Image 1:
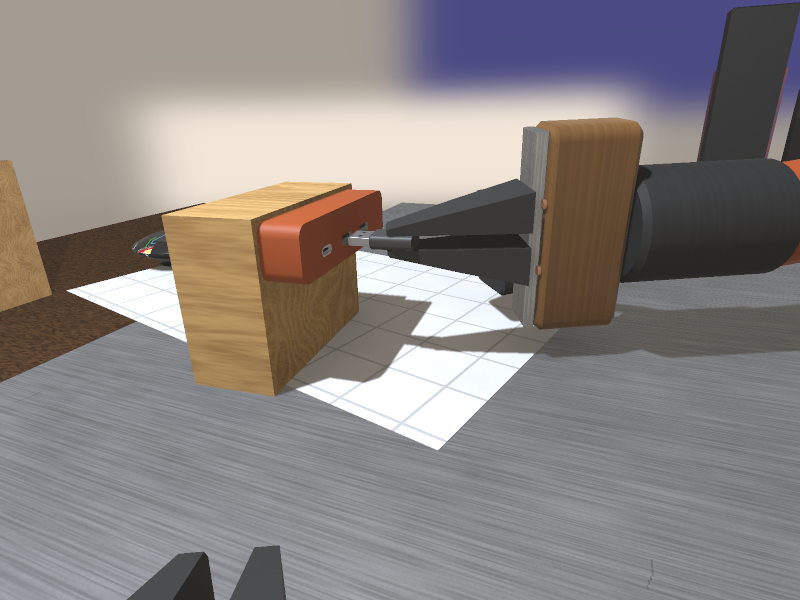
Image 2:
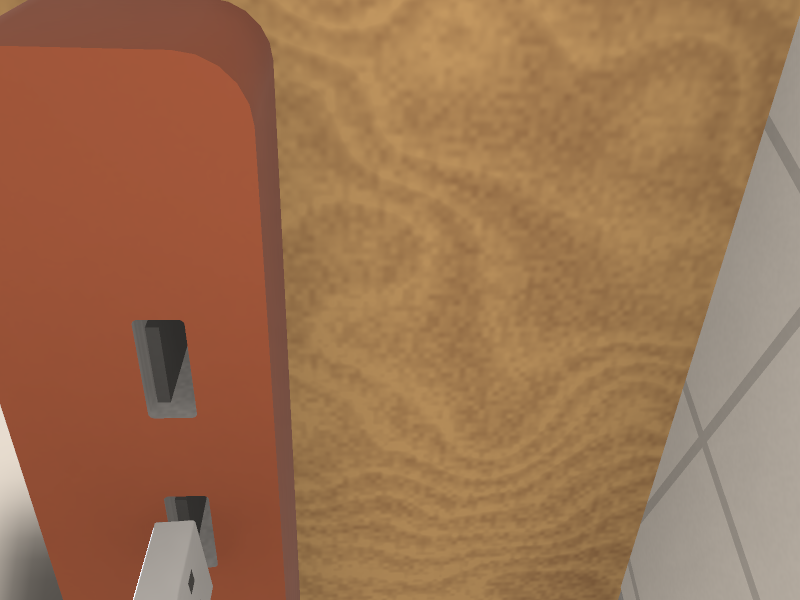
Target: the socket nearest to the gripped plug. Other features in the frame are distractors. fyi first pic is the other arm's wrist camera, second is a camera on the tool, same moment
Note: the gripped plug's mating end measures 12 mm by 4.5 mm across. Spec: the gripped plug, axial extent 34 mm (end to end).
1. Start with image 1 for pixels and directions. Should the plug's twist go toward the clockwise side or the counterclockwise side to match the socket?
clockwise
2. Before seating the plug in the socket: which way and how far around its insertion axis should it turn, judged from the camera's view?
clockwise 4°
